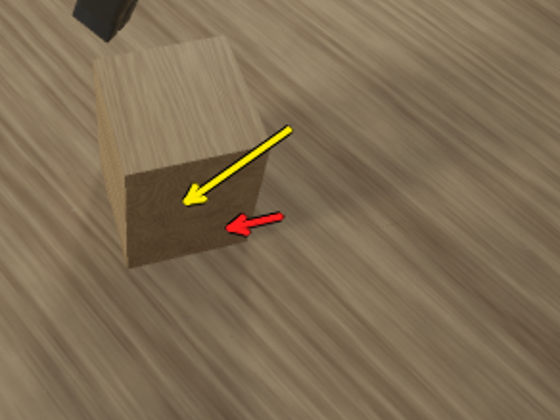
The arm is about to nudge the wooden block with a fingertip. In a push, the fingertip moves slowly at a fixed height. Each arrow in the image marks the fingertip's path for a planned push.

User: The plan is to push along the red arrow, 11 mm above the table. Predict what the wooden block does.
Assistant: It slides, and turns clockwise by about 15° (seen from above).
